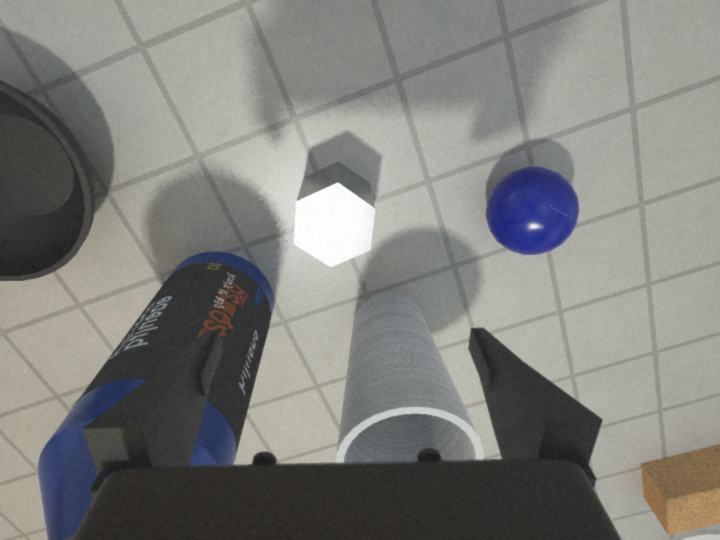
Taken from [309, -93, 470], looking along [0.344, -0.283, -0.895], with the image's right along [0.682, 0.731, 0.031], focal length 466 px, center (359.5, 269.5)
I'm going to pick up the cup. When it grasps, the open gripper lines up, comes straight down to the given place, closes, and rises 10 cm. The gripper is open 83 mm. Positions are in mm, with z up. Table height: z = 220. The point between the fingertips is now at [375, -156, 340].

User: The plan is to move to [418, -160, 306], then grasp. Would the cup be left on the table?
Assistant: Yes
